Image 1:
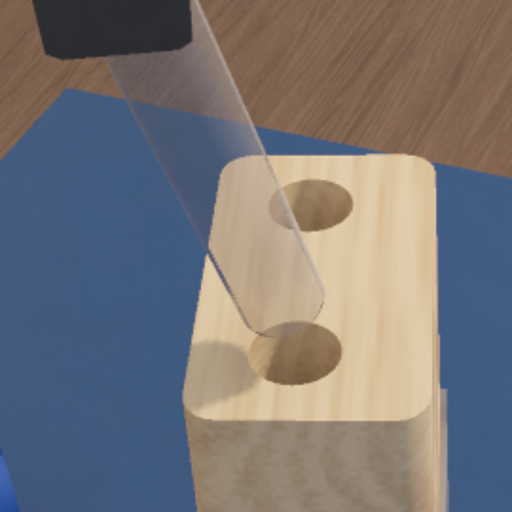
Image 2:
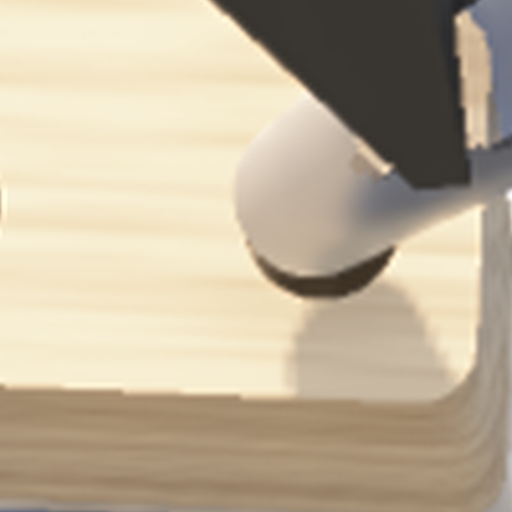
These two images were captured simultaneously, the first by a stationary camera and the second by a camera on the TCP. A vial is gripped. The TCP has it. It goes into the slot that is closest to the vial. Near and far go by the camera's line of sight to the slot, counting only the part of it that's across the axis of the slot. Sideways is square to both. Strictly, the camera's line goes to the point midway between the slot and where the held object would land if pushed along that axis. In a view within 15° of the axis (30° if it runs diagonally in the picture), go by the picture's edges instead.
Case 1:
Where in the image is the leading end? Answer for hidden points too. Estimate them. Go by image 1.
(282, 301)
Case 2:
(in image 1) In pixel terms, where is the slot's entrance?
(295, 352)
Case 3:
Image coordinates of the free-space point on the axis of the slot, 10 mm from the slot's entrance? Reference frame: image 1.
(291, 302)
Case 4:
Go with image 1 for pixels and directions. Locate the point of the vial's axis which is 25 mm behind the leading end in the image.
(239, 211)
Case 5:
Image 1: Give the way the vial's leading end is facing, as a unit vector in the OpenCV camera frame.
[0.24, 0.56, 0.80]
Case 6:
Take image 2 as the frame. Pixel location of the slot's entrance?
(322, 222)
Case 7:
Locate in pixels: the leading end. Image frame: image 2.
(307, 199)
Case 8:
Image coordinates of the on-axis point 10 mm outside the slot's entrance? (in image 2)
(307, 186)
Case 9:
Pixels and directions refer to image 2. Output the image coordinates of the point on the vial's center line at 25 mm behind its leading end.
(369, 158)
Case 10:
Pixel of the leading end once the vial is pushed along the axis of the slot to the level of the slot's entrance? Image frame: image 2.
(322, 235)
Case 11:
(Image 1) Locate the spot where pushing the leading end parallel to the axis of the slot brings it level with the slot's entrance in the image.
(287, 353)
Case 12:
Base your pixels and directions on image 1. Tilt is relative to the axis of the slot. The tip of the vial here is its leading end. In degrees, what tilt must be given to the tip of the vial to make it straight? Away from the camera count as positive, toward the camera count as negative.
-18°
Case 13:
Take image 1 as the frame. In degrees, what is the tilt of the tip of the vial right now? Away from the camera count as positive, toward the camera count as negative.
+18°
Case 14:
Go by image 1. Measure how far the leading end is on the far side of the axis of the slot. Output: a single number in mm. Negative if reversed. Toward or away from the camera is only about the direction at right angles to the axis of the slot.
0.1
